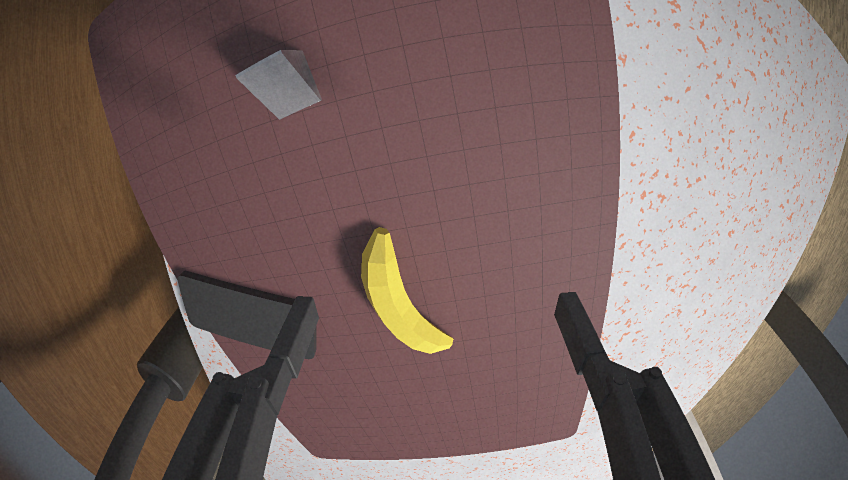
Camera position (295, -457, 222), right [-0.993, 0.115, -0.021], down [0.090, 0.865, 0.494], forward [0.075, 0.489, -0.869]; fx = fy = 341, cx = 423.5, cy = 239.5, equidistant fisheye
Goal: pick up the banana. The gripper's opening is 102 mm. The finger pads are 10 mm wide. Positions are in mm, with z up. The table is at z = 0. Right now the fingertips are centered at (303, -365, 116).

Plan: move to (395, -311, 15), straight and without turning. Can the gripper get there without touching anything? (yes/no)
no
